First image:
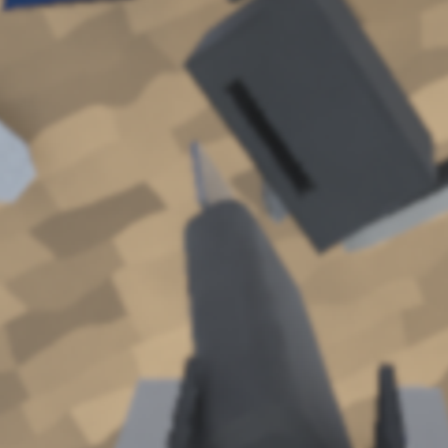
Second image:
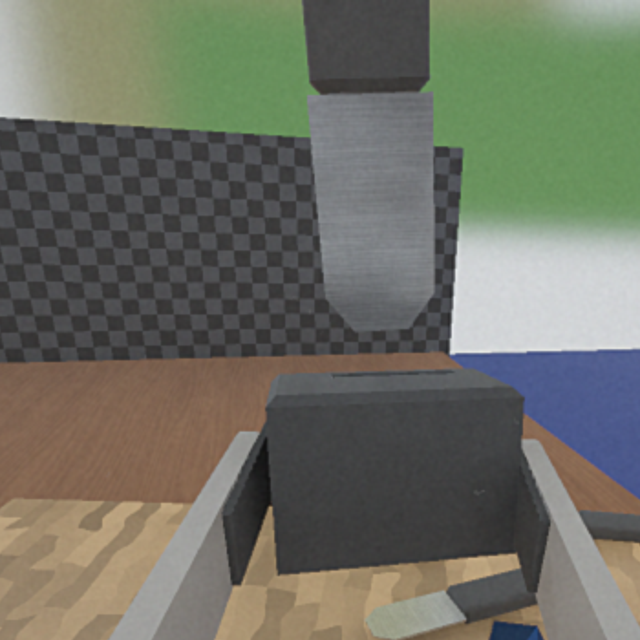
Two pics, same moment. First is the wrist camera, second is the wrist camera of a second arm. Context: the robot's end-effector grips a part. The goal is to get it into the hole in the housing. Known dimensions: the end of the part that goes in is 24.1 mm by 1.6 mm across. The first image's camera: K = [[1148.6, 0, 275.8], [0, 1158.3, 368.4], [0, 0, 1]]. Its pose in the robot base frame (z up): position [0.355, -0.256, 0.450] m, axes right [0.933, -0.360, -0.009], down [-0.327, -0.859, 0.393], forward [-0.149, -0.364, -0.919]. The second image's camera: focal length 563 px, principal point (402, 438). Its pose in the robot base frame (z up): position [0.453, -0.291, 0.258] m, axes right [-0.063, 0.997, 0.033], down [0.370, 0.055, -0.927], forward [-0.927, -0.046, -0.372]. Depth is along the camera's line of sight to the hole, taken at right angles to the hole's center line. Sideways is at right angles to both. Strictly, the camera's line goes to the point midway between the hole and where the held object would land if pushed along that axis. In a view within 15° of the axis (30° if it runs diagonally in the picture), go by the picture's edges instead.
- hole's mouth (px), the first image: (270, 139)
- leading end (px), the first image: (225, 185)
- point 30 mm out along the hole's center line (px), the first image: (252, 190)
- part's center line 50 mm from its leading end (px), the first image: (244, 272)
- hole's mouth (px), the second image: (393, 373)
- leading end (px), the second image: (381, 329)
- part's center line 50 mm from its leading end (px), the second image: (369, 70)
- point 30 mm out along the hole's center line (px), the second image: (392, 225)
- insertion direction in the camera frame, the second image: [0.00, 0.96, 0.26]
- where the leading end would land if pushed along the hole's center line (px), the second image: (382, 367)
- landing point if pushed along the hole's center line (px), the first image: (230, 171)
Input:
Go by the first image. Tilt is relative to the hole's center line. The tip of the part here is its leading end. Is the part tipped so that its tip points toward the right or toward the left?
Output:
Its tip points toward the left.
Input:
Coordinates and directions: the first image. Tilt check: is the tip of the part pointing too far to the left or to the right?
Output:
left
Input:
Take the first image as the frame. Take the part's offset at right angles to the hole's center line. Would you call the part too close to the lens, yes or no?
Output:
No
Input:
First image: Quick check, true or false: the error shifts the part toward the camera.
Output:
False
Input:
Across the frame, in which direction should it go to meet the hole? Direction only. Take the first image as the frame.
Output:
right
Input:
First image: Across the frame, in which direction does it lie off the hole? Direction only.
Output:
left
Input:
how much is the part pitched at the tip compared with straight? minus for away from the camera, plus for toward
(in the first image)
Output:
-7°
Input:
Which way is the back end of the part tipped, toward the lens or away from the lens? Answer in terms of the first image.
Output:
Toward the lens
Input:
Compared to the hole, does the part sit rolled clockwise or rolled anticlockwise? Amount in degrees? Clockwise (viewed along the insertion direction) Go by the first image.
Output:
clockwise, 5°
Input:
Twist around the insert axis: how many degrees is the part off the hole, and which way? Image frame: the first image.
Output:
5°, clockwise
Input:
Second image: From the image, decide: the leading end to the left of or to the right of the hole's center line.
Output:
left
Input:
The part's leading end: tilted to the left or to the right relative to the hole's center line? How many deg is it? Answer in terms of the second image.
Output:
right, 2°
